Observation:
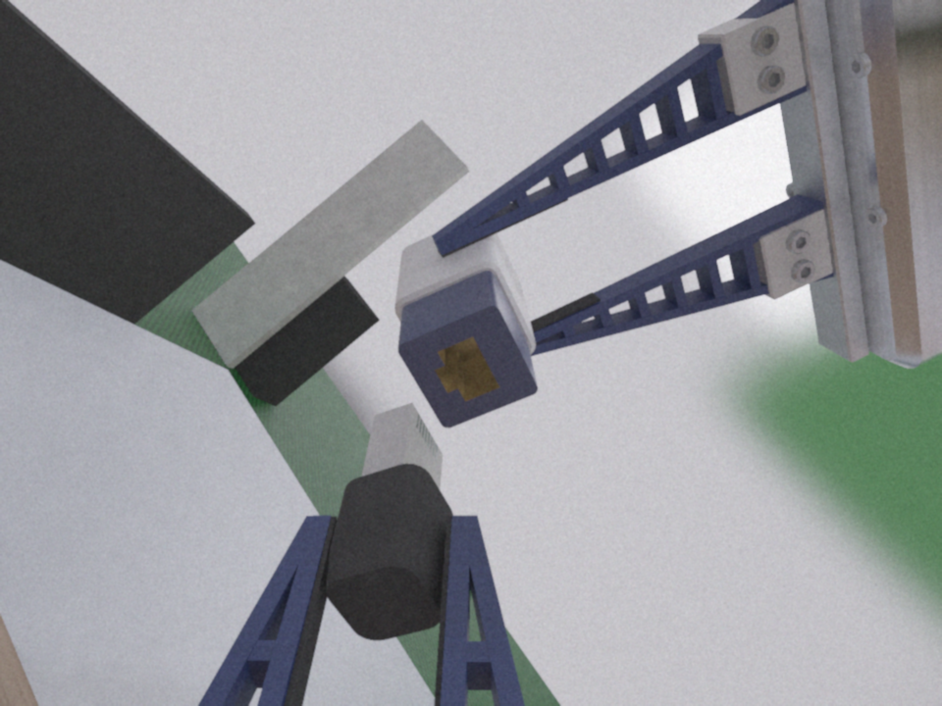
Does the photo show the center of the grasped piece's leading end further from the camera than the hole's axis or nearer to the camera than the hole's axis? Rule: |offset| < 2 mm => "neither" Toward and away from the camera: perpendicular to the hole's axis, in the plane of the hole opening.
neither
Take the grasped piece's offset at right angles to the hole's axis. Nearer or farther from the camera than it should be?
nearer
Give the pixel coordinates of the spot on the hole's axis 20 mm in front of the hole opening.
(473, 433)
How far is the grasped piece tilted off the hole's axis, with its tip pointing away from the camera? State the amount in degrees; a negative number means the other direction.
-3
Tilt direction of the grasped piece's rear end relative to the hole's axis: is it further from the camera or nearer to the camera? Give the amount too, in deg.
further, 3 deg
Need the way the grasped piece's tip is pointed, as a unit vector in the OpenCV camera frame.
[0.03, -0.54, 0.84]
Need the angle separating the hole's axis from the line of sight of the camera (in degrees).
31 deg
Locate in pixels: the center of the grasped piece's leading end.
(409, 434)
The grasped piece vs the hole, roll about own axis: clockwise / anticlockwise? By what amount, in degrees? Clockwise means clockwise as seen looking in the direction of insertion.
clockwise, 2 deg
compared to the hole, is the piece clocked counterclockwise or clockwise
clockwise
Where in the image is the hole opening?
(469, 370)
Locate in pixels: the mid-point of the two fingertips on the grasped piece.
(393, 527)
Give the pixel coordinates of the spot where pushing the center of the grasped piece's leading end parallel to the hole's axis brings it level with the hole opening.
(413, 367)
